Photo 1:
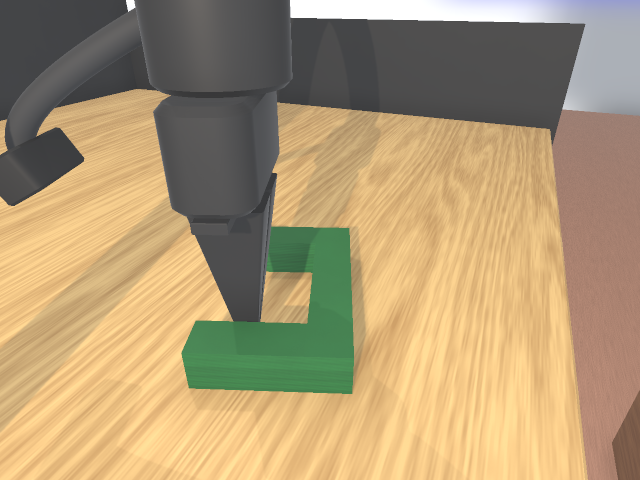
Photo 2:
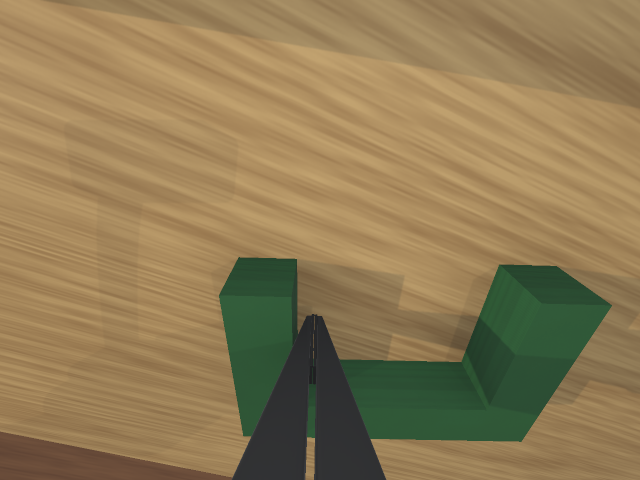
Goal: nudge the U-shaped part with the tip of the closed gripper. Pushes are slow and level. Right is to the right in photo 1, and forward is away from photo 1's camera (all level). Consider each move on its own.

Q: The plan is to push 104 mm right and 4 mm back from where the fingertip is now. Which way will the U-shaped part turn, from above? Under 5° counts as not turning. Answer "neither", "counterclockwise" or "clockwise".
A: counterclockwise

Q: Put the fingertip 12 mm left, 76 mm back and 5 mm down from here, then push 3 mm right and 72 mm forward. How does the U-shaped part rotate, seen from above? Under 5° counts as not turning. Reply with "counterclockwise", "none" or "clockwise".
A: clockwise

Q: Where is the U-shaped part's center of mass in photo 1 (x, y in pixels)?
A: (299, 293)
